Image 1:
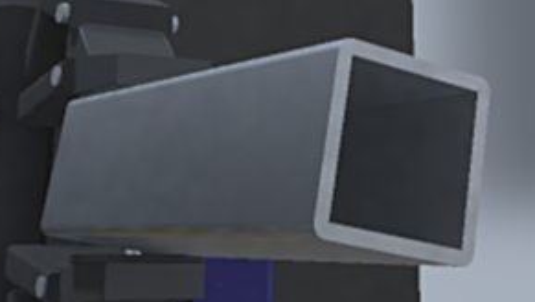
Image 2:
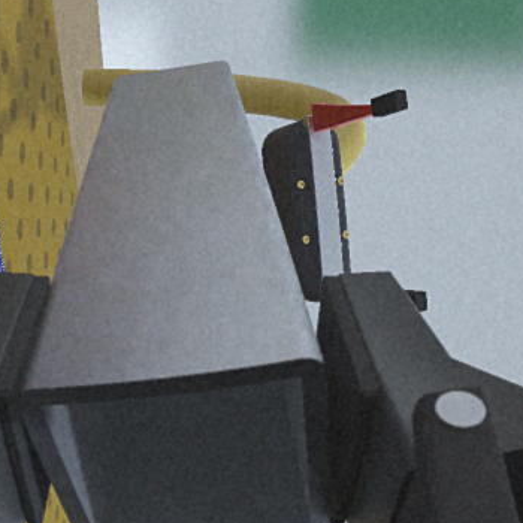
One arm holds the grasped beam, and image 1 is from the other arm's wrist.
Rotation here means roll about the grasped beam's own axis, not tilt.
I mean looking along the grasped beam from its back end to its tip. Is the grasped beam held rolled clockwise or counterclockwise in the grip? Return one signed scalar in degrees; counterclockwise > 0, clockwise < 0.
9

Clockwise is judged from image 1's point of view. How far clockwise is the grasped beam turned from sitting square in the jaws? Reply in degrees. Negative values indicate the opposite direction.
9
